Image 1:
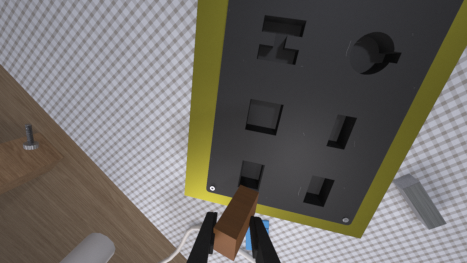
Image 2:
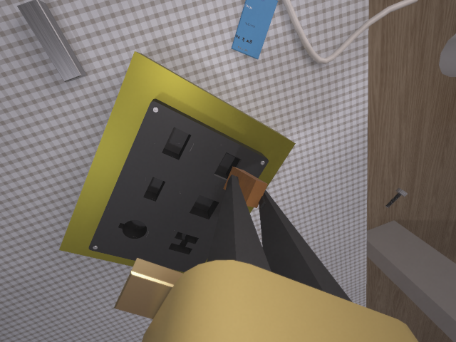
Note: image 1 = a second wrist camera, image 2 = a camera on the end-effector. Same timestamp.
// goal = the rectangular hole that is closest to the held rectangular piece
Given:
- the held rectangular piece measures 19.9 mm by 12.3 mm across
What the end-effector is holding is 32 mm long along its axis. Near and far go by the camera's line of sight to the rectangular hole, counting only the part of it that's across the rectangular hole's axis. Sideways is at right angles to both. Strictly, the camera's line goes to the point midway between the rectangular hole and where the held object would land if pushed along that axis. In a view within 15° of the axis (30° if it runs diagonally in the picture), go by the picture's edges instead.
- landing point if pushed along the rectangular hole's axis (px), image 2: x=227, y=167
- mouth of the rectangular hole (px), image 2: x=227, y=167
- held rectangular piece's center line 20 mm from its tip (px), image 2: x=247, y=188
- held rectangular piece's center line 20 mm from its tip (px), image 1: x=234, y=225
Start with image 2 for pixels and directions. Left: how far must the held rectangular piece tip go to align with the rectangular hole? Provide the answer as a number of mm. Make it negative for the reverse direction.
-0.2
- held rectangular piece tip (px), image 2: x=233, y=179
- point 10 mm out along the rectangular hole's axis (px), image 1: x=249, y=184
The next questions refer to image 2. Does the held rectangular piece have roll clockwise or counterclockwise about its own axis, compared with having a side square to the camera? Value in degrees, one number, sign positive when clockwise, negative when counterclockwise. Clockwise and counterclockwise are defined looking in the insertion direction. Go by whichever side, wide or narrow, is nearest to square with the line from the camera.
-13
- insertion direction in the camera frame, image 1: [0.16, -0.33, 0.93]
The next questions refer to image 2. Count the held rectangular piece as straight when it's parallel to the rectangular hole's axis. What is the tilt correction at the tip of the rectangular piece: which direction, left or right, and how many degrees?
Right, 18°
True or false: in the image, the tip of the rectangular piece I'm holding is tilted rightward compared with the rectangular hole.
False
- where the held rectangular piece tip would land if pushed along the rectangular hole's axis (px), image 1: x=251, y=176
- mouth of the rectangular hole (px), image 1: x=250, y=176
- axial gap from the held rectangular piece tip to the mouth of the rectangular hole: 26.5 mm
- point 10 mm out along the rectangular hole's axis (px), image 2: x=229, y=171
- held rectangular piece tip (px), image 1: x=248, y=199
